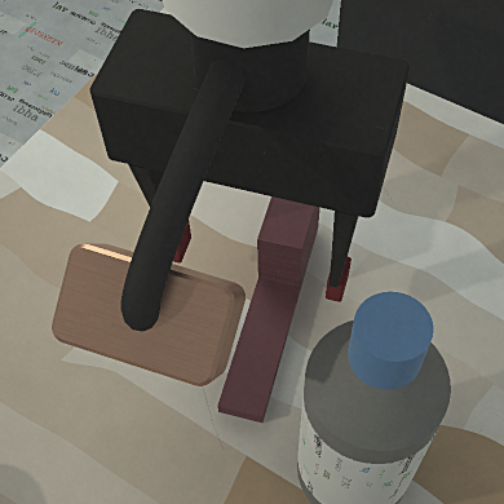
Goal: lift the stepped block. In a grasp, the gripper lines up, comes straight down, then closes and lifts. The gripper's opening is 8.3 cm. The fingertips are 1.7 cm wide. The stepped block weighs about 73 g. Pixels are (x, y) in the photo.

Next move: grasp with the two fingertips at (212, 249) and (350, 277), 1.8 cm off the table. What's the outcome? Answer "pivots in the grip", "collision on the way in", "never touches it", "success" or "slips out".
success
